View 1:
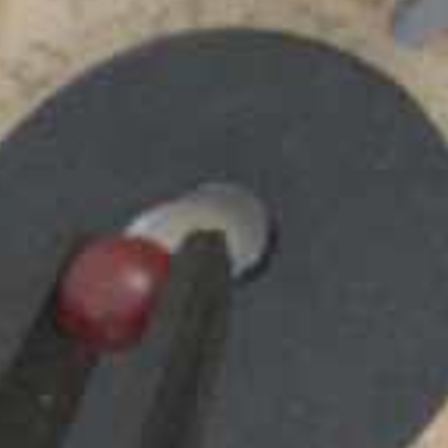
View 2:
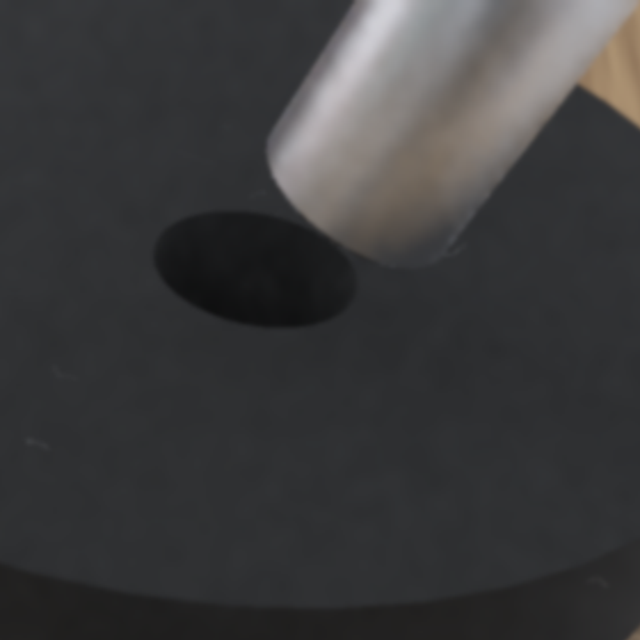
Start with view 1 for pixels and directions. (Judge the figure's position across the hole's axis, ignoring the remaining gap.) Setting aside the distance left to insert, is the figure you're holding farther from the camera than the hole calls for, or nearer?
Nearer
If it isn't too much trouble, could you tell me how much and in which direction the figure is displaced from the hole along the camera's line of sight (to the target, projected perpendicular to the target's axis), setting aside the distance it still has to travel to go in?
9.0 mm toward the camera
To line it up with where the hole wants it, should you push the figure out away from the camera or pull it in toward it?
Push out
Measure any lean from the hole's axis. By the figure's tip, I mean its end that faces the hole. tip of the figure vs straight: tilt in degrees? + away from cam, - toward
+11°
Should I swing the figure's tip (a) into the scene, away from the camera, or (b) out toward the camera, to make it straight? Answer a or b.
b
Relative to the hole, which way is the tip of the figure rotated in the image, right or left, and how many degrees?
Right, 16 degrees
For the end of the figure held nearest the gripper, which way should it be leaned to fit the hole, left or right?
right
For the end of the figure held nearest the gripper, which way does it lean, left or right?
left
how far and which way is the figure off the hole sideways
2.2 mm left
